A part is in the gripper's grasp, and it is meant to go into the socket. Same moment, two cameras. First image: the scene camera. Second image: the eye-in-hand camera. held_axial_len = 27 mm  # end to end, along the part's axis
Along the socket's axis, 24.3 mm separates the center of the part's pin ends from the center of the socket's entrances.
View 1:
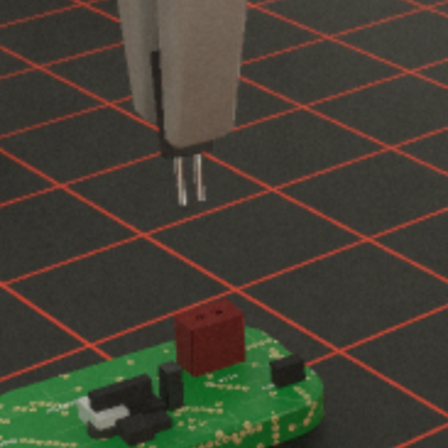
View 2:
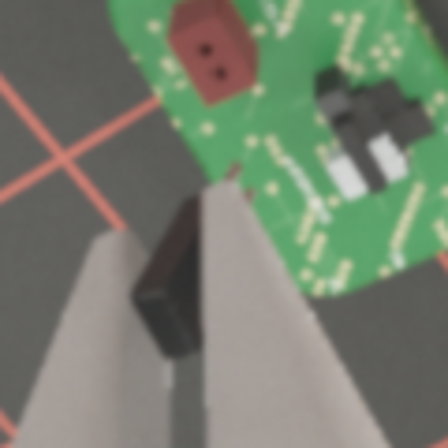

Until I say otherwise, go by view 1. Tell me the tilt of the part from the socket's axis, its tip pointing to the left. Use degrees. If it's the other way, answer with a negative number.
-3

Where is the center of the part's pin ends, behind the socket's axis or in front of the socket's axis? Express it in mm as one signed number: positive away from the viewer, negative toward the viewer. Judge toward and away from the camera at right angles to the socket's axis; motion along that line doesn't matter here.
-5

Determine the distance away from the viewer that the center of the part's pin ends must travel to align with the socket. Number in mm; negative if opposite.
5

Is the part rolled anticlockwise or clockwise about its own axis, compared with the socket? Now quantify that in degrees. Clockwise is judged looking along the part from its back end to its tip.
Clockwise, 2 degrees

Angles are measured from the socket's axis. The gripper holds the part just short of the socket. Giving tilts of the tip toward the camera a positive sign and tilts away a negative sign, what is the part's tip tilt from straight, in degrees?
+15°

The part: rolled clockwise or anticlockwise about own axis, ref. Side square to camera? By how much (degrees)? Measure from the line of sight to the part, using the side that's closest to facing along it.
Hard to tell from this view: probably between 14 degrees anticlockwise and 55 degrees anticlockwise. I'd look again from closer, or from another side.
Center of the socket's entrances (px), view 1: x=208, y=314
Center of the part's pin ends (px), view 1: x=192, y=202
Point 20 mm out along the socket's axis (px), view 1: x=203, y=211
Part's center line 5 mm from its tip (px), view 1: x=189, y=173
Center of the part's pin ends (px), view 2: x=244, y=179
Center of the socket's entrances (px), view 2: x=211, y=62
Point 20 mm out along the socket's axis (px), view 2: x=201, y=145
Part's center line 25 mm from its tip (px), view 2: x=167, y=316
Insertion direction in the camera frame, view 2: [0.07, -0.39, 0.92]
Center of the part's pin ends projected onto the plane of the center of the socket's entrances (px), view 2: x=252, y=75
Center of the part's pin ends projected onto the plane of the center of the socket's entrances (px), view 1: x=198, y=327

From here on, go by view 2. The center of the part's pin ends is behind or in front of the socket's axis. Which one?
Behind

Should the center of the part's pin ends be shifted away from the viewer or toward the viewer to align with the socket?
Toward
